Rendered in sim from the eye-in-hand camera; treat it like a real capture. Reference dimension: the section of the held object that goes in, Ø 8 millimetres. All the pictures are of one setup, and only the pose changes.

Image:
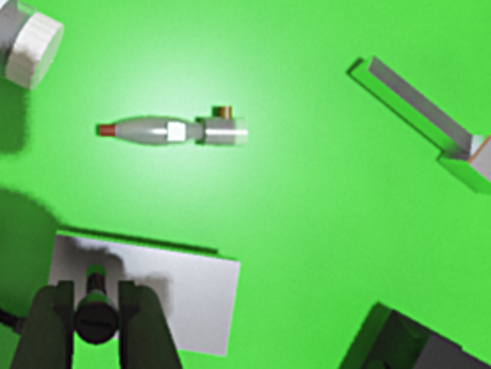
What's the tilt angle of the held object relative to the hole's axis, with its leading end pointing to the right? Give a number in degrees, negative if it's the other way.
0
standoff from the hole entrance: 8 mm

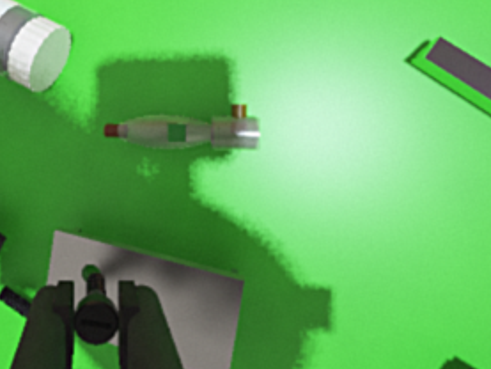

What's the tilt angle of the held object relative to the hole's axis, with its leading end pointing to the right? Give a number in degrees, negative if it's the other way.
-20
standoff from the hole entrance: 6 mm

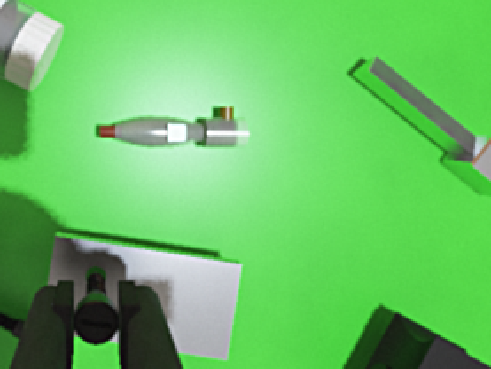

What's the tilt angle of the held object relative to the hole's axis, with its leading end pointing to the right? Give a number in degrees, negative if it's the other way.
0
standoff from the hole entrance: 6 mm
